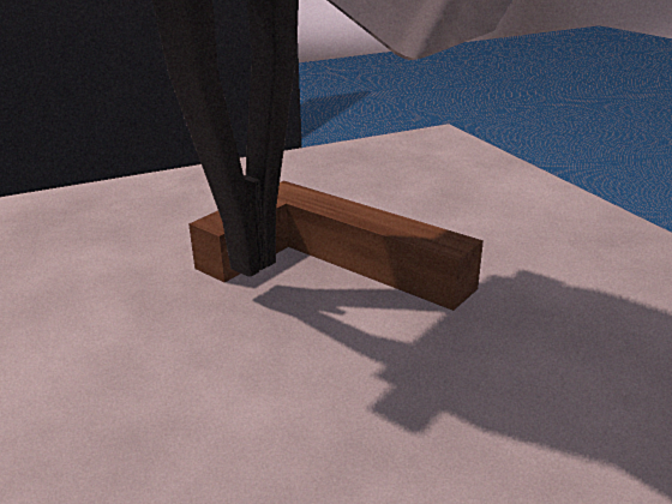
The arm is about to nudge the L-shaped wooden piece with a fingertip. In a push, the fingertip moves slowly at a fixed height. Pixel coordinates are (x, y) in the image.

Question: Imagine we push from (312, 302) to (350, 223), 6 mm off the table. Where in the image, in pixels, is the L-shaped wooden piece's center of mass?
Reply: (325, 237)

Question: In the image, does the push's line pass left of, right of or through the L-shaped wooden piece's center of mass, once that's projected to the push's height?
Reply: Right of it

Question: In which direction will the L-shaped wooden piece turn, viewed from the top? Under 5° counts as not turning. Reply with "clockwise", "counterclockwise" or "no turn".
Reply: counterclockwise
